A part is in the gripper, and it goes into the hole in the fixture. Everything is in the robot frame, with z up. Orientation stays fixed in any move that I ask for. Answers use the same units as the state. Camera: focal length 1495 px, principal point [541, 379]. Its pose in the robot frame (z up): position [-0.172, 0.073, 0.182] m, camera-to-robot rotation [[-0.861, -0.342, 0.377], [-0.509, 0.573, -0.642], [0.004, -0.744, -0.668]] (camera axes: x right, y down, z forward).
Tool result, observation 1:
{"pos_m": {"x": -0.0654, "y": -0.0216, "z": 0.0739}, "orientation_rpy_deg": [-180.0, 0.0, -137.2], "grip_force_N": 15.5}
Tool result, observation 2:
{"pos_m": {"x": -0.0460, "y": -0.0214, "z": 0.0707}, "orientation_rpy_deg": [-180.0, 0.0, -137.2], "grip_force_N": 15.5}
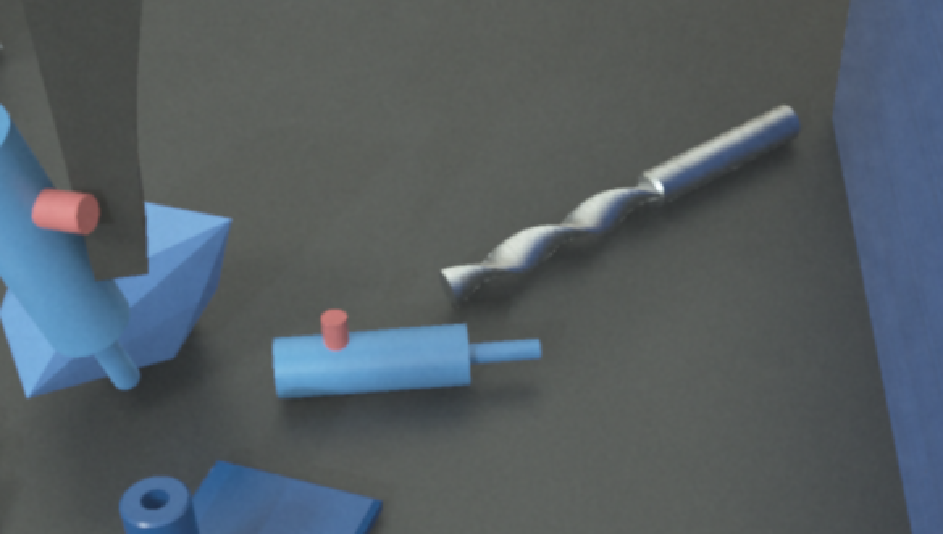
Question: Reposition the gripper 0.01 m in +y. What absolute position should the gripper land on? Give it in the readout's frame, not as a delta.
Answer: {"x": -0.0460, "y": -0.0114, "z": 0.0707}
